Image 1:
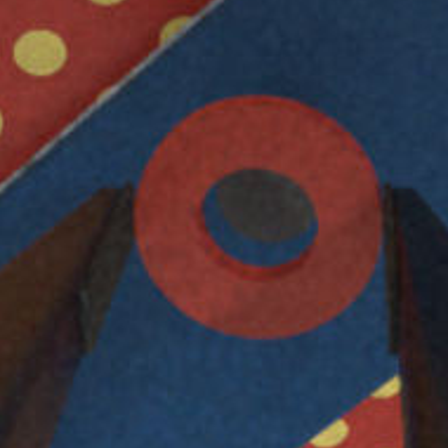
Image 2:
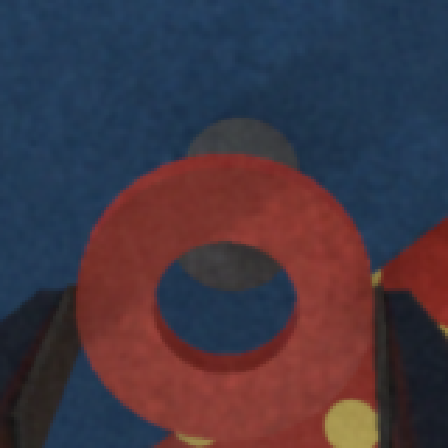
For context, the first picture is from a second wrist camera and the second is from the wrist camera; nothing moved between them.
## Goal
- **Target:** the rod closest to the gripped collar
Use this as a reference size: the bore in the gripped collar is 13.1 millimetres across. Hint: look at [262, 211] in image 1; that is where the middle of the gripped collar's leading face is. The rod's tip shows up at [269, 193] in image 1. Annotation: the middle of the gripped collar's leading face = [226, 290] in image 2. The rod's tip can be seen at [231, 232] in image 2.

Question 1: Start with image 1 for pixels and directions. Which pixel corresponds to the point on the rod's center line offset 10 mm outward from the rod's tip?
[263, 224]
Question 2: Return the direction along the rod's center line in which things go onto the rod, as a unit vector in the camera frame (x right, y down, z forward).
[0.00, -0.34, 0.94]
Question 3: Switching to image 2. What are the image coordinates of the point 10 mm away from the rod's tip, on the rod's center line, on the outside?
[225, 271]
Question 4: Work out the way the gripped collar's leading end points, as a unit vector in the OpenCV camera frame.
[-0.05, -0.39, 0.92]
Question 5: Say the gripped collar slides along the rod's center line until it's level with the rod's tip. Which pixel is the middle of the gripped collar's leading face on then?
[233, 249]
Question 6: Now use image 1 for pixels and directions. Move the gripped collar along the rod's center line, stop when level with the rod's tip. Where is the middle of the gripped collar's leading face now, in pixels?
[268, 180]
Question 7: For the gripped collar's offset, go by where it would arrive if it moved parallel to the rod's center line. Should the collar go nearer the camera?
No
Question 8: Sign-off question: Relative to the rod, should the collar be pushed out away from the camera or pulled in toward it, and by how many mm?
Out away from the camera, 1.7 mm
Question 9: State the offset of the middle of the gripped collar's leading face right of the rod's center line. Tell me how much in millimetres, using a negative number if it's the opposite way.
-0.4
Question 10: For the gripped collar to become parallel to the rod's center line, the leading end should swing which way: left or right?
left
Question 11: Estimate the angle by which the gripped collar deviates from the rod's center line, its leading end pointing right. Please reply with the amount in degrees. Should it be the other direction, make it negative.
3
